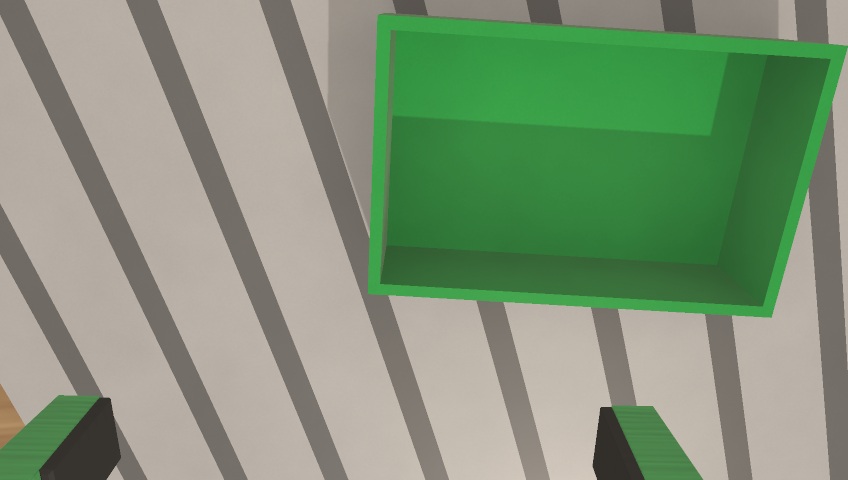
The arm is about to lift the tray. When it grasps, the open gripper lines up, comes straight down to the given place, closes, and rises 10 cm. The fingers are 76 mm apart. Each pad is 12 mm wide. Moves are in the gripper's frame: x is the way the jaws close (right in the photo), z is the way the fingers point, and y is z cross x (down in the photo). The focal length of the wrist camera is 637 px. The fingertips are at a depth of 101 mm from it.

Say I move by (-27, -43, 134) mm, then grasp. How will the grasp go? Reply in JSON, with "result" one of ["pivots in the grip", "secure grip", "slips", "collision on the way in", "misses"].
{"result": "secure grip"}
